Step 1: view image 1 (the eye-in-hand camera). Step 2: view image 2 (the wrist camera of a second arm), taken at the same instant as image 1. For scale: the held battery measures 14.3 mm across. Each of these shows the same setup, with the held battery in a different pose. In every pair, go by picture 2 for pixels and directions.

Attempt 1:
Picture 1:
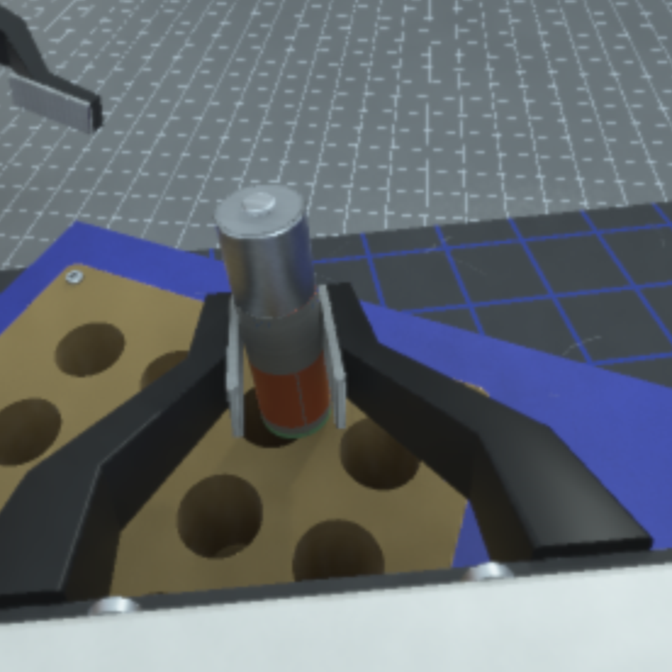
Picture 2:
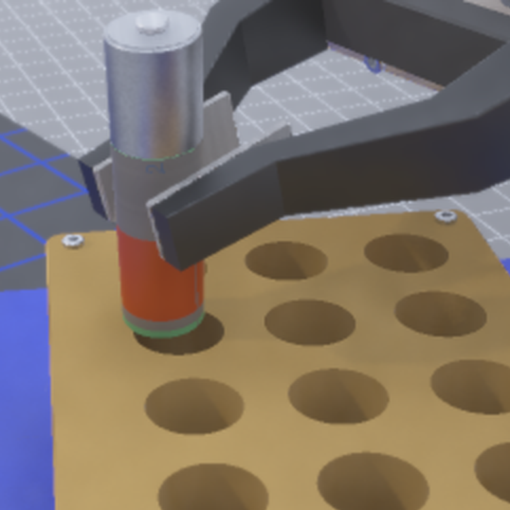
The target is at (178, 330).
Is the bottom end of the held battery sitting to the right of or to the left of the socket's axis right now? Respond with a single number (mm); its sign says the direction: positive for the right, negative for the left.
-2.6

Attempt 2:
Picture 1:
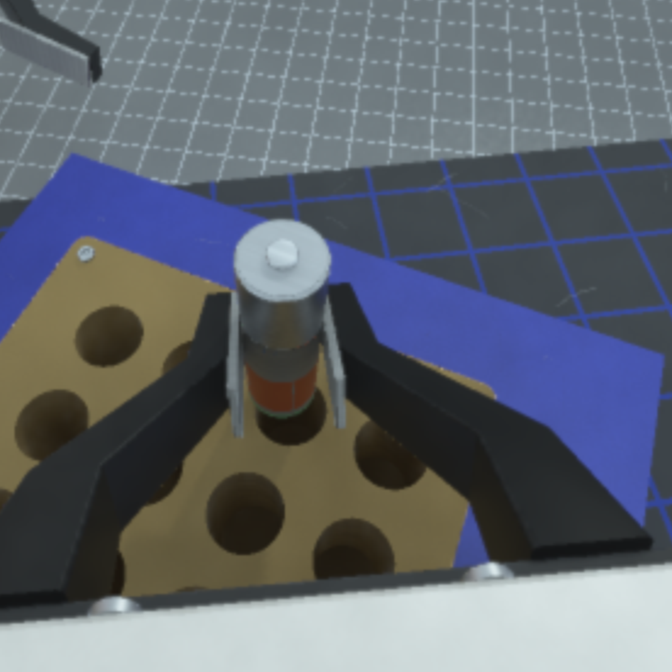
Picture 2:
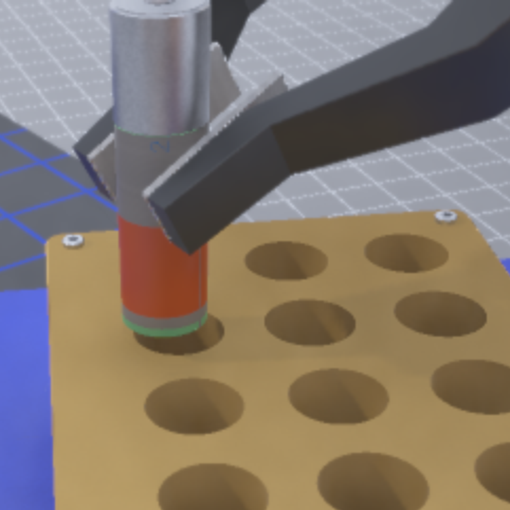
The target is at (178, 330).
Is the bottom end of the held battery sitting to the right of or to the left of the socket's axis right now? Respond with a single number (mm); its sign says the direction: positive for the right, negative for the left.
-2.4

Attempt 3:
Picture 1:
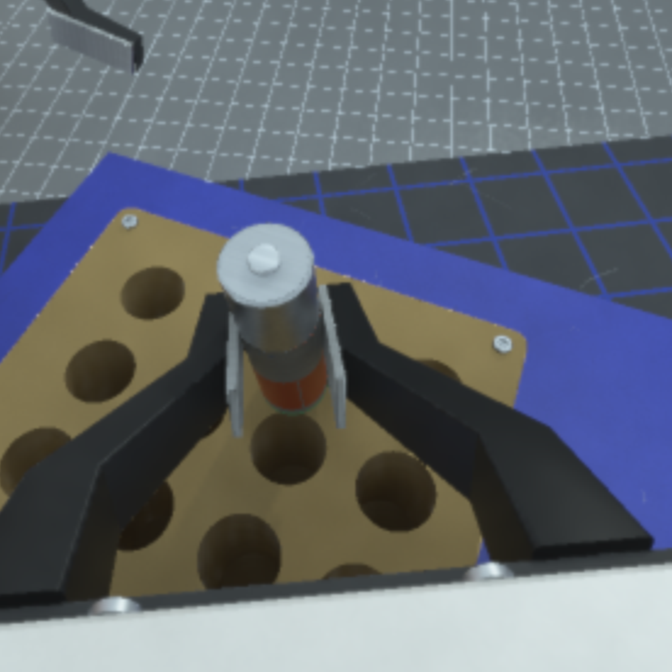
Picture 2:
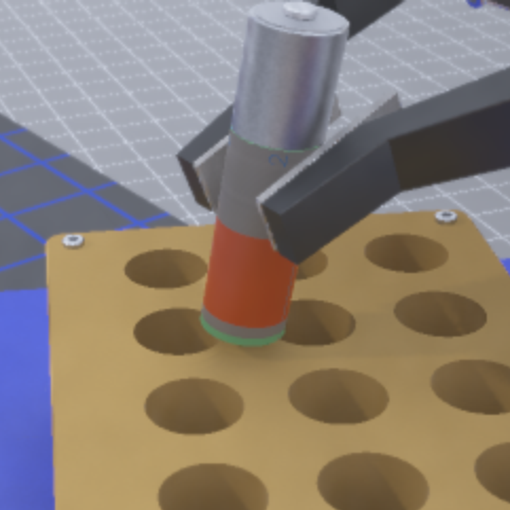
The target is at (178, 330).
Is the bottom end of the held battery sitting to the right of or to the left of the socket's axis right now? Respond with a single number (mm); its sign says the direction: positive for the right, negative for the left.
10.7

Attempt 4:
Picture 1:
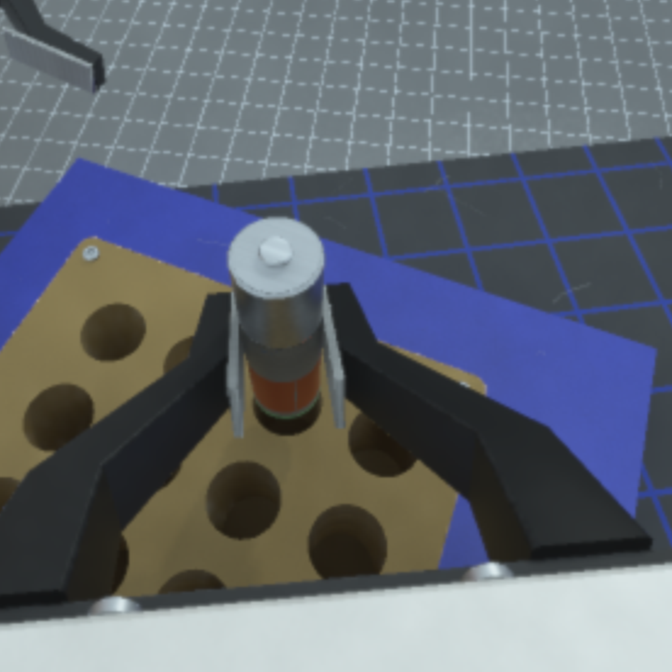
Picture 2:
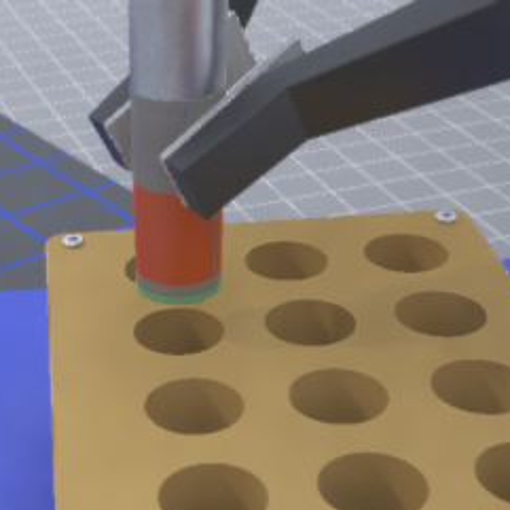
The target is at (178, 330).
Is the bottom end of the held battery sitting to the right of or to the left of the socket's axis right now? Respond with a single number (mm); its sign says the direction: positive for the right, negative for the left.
0.0

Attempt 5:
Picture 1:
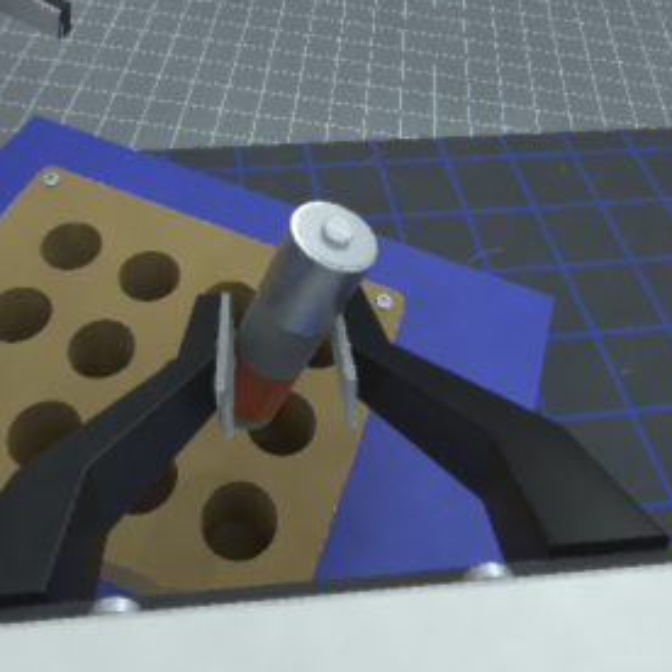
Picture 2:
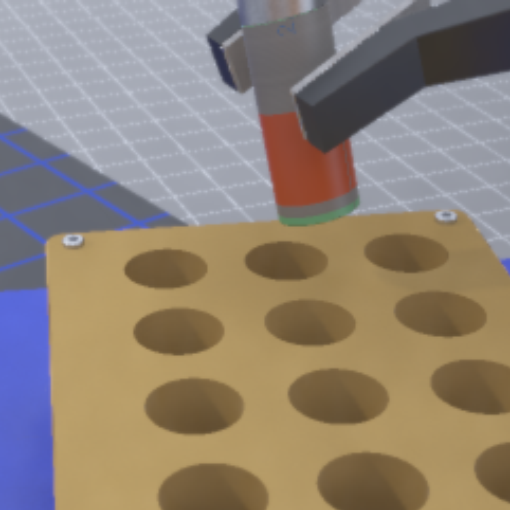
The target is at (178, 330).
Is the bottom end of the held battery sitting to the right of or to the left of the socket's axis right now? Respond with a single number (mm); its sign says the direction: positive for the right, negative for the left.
23.5
